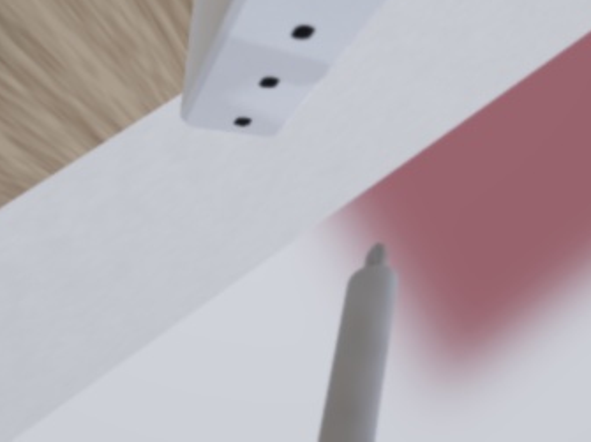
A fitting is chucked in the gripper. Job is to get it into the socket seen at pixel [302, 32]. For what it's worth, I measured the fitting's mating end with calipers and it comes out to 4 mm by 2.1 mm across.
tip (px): (377,249)
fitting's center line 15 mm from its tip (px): (358,363)
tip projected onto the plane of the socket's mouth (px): (372,71)
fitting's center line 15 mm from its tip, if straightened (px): (382,382)
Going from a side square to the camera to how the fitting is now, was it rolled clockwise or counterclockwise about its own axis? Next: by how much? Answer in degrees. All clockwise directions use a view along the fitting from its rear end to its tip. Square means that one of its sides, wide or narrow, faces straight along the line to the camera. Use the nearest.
Unclear from this view: probably between 40 deg clockwise and 12 deg clockwise. I'd look again from closer, or from another side.
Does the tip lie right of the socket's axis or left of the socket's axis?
right
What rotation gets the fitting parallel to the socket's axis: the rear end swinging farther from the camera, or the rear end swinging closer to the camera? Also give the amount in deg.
23 deg farther
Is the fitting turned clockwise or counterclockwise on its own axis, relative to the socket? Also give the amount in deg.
Hard to tell from this view: probably between 28 deg clockwise and 0 deg. I'd look again from closer, or from another side.
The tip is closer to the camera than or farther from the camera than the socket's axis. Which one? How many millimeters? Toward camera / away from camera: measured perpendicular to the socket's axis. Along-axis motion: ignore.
13.0 mm farther
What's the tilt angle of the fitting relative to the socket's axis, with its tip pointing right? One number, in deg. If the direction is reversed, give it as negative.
11
